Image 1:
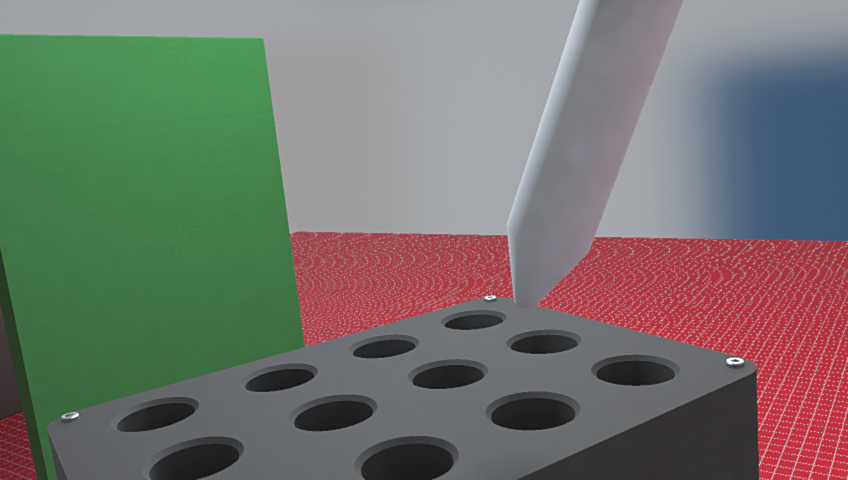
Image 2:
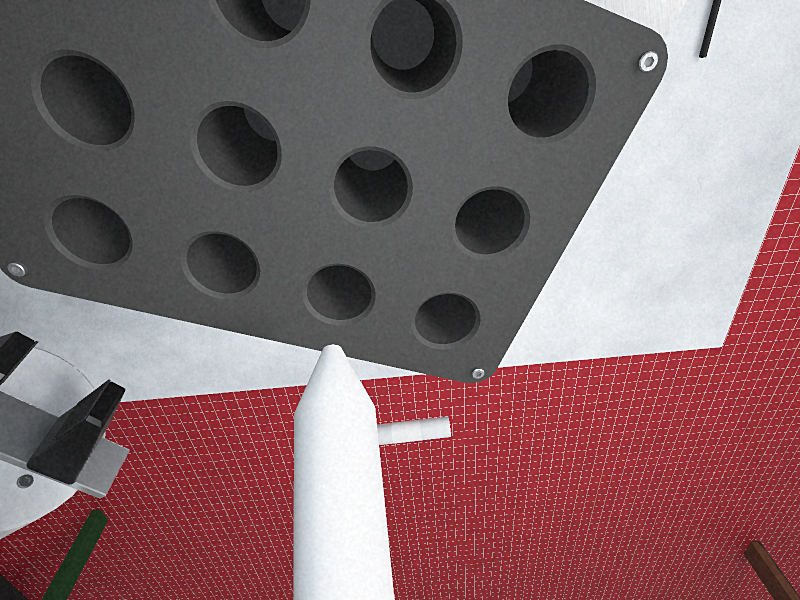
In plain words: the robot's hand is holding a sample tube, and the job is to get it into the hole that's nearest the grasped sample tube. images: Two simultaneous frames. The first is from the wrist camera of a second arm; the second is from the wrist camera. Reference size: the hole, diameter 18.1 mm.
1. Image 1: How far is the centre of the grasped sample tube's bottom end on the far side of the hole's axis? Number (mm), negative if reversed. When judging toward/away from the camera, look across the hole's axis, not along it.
0.0

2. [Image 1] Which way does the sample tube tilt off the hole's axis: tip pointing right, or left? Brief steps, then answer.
Tip at [524, 304]
50 mm back along its center line: [605, 71]
If it were straight, that would be at [504, 61]
The difference has a component of 98.2 px right
At about 5.27 px/mm, that's 98.2 / 5.27 = 18.6 mm
Its back end leans asin(18.6 / 50) = 22° that way, so its tip points left
Answer: Left

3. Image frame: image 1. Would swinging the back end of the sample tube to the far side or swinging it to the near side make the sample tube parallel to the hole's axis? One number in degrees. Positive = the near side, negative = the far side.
-8

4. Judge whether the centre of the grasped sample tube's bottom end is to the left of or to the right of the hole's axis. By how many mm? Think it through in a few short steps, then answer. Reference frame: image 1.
Tip at [524, 304], hole at [532, 409]
Gap along the axis ≈ 23.6 mm
Pushed straight in, it lands at [532, 409]
Its miss has a component of 0.0 px left
Scale that way ≈ 4.68 px/mm
Offset = 0.0 / 4.68 = 0.0 mm
Answer: 0.0 mm
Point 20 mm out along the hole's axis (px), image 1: [525, 320]
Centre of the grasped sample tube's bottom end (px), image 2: [332, 349]
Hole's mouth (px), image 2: [339, 295]
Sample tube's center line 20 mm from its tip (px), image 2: [336, 432]
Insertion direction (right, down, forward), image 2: [-0.04, -0.54, 0.84]
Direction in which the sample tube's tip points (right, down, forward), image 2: [-0.13, -0.82, 0.56]
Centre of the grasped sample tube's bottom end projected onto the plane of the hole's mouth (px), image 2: [339, 295]

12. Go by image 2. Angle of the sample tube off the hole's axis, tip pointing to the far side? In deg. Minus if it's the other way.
-22
